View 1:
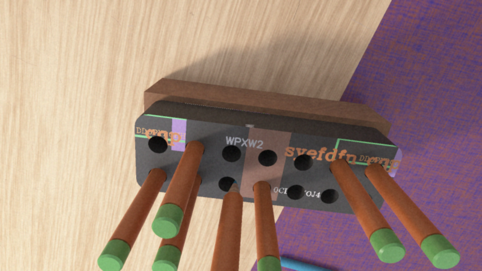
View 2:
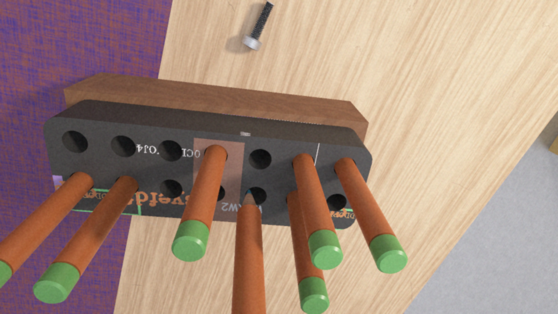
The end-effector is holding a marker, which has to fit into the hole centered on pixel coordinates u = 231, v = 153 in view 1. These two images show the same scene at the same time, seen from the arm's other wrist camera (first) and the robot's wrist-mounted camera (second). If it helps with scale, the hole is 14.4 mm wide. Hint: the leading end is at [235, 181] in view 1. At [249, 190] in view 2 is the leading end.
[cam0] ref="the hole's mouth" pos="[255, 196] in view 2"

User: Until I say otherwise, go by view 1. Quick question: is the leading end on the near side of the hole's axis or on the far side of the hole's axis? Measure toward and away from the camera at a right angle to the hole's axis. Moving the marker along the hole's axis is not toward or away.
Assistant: Far side

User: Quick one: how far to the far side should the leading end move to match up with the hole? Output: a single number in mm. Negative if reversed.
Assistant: -13.6

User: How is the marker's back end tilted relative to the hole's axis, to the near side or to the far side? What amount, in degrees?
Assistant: 1° to the near side

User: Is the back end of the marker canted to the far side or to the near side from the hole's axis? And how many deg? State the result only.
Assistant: 1° to the near side

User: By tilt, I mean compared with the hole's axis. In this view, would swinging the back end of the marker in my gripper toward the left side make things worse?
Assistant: Yes

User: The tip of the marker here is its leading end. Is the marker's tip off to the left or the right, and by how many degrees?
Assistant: The right, 2°

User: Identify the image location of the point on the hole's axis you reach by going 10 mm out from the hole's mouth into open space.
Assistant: [230, 160]

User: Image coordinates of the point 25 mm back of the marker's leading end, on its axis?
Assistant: [232, 202]

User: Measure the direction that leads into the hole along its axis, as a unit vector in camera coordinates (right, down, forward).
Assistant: [0.01, -0.40, 0.91]

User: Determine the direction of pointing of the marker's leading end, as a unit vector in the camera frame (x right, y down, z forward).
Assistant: [0.05, -0.38, 0.92]

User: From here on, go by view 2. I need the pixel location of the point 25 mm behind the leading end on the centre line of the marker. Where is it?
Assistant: [248, 217]

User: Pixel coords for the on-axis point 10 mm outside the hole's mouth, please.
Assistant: [255, 204]

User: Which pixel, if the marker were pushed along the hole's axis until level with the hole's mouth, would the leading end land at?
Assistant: [249, 177]

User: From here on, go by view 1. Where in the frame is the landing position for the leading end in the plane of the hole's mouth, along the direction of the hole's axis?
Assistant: [236, 170]

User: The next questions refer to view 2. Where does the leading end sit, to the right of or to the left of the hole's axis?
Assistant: Left
